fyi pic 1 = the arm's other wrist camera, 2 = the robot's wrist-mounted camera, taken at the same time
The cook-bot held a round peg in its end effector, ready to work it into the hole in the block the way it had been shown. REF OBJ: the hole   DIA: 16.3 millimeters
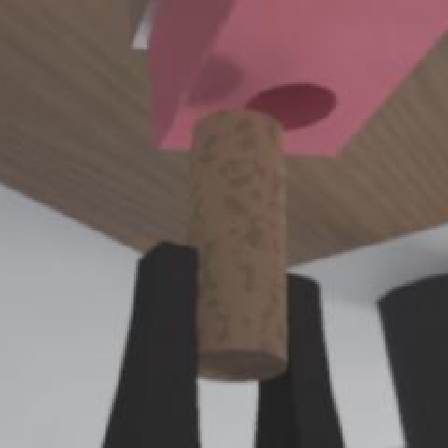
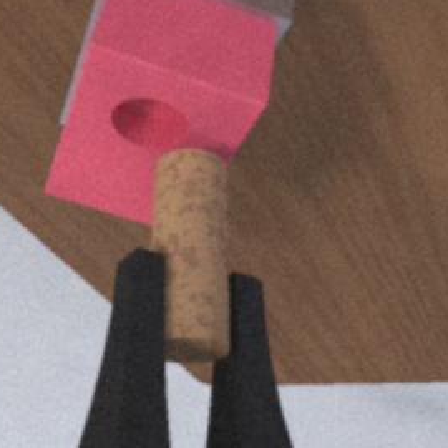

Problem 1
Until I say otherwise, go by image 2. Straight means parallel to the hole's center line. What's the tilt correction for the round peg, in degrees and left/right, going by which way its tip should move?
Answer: 8.5° right

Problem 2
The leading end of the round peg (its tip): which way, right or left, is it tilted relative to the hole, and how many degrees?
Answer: Left, 8.5°

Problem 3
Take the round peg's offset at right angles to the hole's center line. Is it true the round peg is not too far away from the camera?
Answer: No

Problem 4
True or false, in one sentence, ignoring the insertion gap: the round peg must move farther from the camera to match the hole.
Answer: False, it must not move farther from the camera.

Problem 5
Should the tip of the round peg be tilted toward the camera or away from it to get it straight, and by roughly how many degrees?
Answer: Away from the camera, 3.0°

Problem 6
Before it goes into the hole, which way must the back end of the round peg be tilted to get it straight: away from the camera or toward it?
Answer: The back end must be tilted 3.0° toward the camera.

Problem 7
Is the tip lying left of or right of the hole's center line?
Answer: Right

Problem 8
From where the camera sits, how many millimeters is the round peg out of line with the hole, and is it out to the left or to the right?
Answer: 10.1 mm, to the right
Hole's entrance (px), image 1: (289,108)
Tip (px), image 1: (237,134)
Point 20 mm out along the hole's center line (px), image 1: (308,219)
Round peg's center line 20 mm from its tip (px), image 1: (235,251)
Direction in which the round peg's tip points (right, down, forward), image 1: [0.00, -0.81, 0.59]
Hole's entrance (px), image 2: (150,124)
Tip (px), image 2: (191,168)
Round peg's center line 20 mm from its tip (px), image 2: (189,260)
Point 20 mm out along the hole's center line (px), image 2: (128,207)
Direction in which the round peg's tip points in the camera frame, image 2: [0.00, -0.81, 0.59]
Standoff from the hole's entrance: 6.2 mm
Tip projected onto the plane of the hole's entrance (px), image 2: (196,144)
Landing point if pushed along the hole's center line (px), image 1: (233,100)

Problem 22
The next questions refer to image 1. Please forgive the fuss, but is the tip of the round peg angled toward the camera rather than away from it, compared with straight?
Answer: No

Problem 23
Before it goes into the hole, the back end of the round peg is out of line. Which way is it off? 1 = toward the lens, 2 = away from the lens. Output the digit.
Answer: 1
